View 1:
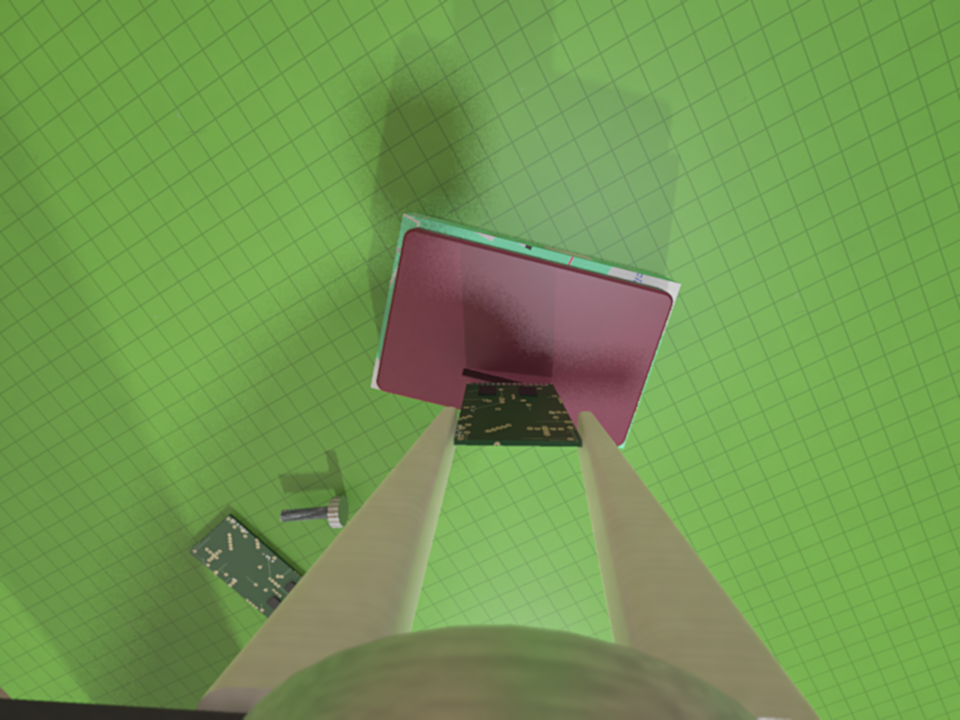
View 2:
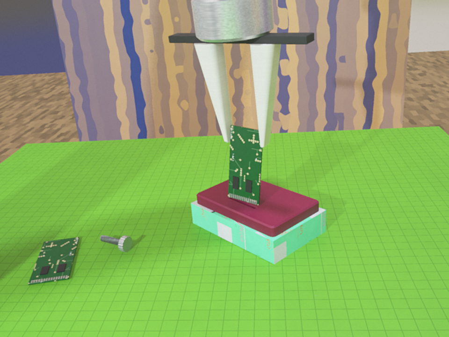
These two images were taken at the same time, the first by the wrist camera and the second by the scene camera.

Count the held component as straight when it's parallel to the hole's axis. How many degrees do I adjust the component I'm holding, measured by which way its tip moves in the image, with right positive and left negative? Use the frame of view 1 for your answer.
2°

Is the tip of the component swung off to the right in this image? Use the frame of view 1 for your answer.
No.

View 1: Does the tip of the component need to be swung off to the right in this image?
Yes.

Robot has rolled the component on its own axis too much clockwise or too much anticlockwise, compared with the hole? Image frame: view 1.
anticlockwise

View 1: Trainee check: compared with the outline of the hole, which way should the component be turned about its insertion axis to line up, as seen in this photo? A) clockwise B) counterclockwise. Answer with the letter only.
A

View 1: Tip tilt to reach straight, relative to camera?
7° toward the camera.

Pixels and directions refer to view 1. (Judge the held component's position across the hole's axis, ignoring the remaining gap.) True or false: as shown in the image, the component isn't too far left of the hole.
True

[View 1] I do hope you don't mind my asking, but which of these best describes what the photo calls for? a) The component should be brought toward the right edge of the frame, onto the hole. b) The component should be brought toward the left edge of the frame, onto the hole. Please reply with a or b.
b
